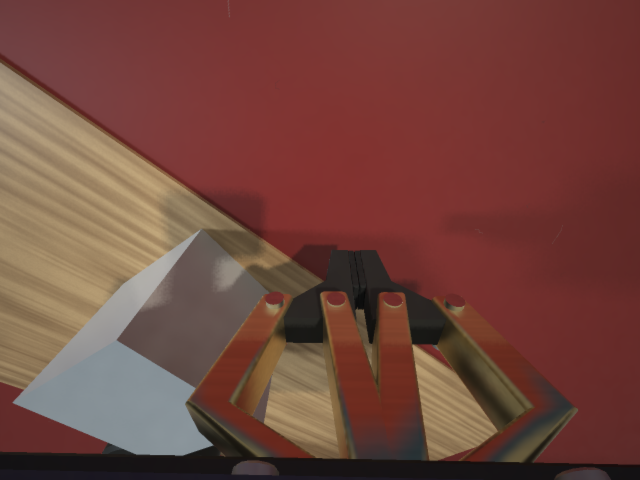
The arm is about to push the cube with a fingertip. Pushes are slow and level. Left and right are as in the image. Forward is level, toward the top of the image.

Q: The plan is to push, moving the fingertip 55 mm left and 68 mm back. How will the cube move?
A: It slides, and turns clockwise by about 45° (seen from above).
